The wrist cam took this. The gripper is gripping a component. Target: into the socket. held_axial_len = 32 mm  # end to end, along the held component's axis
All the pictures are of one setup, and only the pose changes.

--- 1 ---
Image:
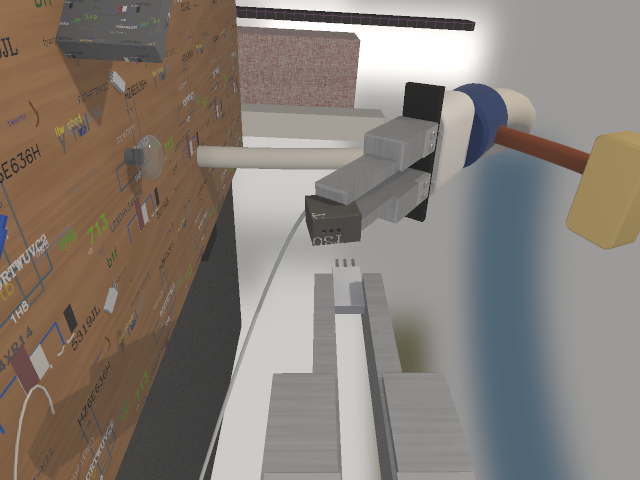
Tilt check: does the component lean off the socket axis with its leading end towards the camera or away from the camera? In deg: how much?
away, 3°
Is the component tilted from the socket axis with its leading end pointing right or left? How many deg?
right, 9°
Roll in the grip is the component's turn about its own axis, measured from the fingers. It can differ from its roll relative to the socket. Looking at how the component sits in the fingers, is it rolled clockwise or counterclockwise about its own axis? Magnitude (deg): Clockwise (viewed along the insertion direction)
0°
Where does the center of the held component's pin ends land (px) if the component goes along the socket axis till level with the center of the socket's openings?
(336, 238)

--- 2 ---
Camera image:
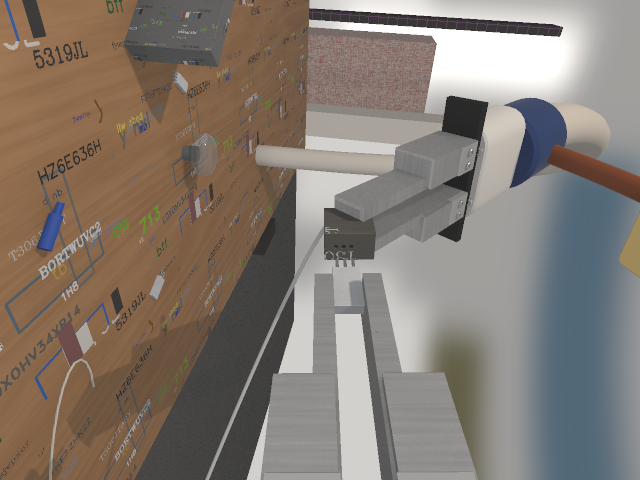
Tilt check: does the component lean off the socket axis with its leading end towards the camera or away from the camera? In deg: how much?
0°
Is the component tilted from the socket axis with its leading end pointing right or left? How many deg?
0°
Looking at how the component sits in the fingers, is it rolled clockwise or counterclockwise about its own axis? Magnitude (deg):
0°
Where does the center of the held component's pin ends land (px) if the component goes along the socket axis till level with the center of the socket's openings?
(343, 246)

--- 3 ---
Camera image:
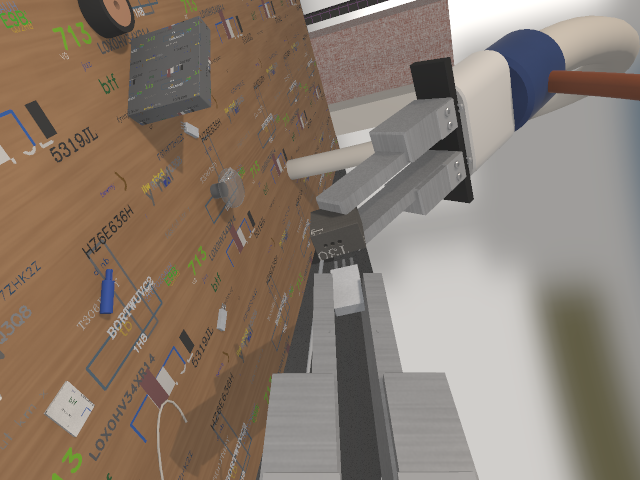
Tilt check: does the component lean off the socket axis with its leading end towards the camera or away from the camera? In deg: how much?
away, 1°
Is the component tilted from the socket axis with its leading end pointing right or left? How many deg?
left, 2°
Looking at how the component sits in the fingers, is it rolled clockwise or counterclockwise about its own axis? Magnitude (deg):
counterclockwise, 14°
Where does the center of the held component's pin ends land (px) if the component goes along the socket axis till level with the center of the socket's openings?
(341, 241)

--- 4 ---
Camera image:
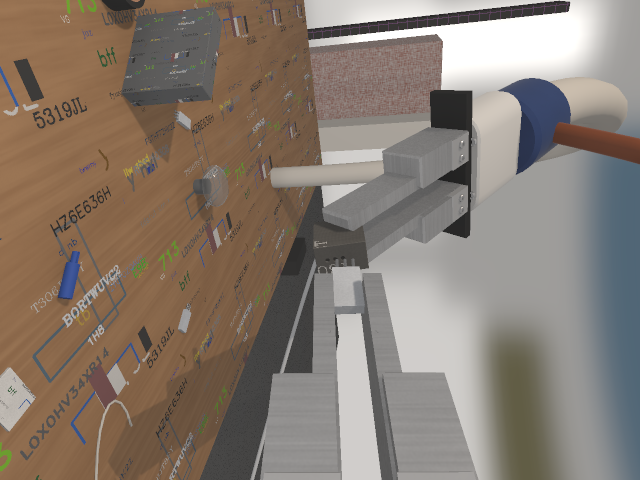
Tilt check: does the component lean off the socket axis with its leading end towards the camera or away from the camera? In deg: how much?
towards, 2°
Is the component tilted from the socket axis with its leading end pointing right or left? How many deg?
0°
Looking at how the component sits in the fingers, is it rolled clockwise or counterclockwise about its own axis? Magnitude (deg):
counterclockwise, 2°
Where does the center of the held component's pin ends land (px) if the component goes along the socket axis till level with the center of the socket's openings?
(344, 255)

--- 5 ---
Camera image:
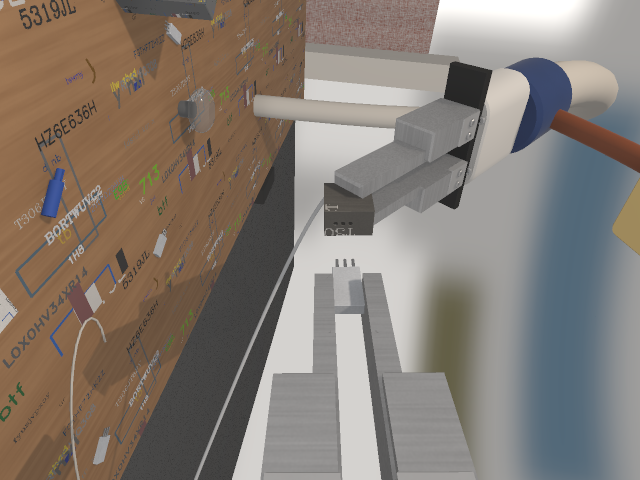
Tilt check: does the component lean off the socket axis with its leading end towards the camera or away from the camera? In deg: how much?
away, 7°
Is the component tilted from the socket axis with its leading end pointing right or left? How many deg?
left, 1°
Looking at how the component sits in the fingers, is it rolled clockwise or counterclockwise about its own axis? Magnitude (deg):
0°
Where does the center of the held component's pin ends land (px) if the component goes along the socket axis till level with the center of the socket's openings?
(342, 229)

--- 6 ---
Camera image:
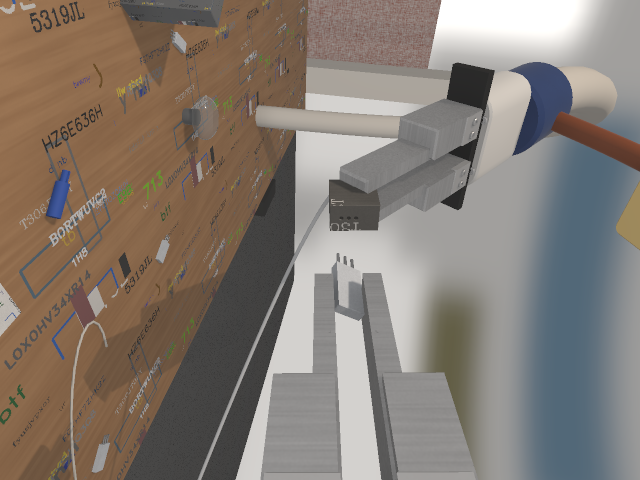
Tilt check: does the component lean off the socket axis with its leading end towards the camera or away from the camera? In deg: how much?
0°
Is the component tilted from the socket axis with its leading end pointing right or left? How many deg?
0°
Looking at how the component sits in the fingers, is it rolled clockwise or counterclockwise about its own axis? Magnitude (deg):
clockwise, 30°
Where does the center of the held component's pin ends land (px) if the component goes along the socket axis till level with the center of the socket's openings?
(342, 225)

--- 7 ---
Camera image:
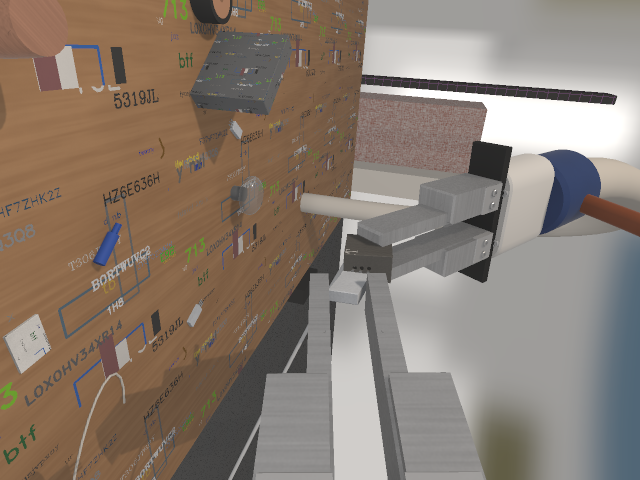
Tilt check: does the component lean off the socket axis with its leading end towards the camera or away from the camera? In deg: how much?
away, 11°
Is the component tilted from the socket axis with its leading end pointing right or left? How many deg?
right, 10°
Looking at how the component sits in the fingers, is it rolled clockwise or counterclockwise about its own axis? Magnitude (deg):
clockwise, 3°
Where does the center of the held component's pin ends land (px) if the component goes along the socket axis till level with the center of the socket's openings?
(361, 255)

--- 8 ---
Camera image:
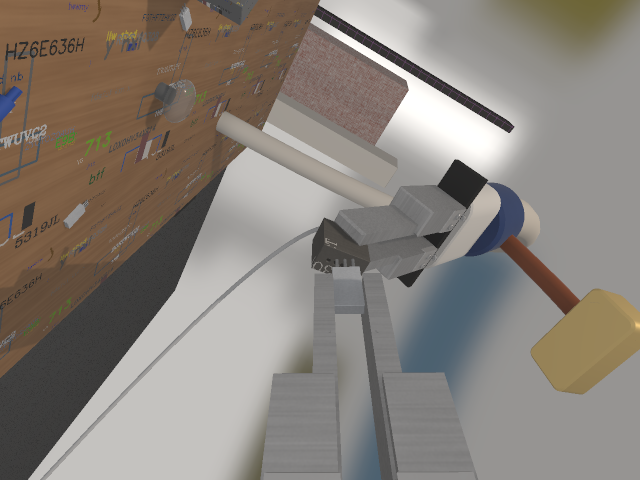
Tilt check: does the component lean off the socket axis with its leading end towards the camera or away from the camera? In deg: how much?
0°
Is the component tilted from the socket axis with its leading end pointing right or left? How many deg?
0°
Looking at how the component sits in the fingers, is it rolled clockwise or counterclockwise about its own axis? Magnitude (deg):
0°
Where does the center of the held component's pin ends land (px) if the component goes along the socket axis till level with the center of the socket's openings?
(344, 251)
